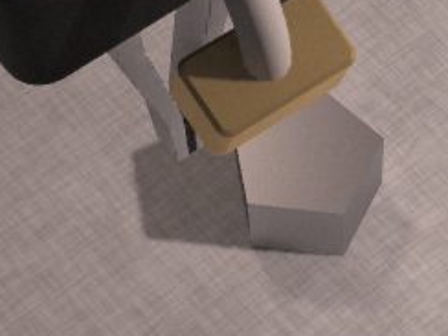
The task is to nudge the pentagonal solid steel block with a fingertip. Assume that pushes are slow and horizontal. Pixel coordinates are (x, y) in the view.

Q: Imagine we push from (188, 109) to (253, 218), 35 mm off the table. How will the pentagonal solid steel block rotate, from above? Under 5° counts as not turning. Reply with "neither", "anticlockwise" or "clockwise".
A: anticlockwise
